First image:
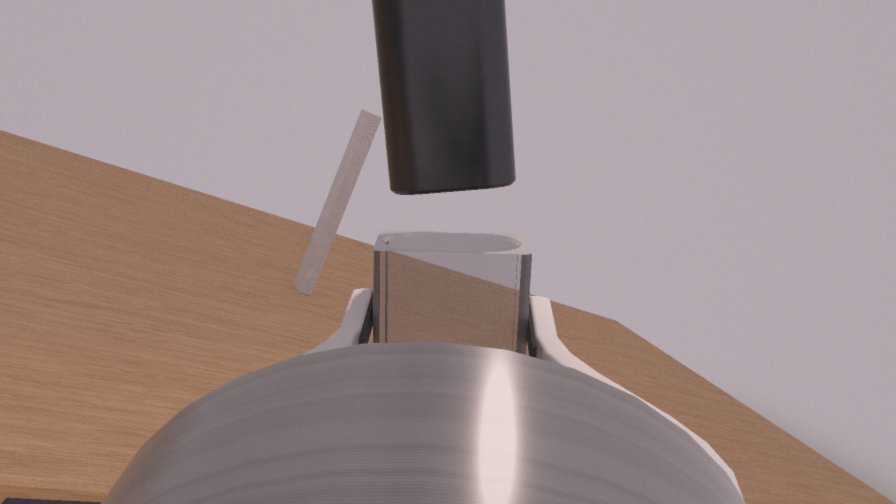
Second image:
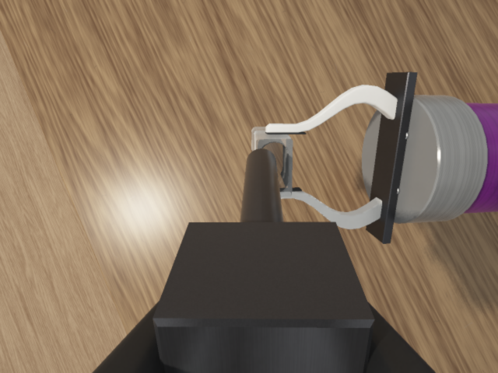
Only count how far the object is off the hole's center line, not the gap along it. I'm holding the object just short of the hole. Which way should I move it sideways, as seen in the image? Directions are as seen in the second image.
Right.
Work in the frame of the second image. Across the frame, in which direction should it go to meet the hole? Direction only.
right
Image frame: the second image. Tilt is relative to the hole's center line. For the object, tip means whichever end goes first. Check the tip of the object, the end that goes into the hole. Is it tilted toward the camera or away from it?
Toward the camera
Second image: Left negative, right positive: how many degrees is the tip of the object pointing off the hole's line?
4°
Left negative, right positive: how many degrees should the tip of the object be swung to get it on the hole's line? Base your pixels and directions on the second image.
-4°
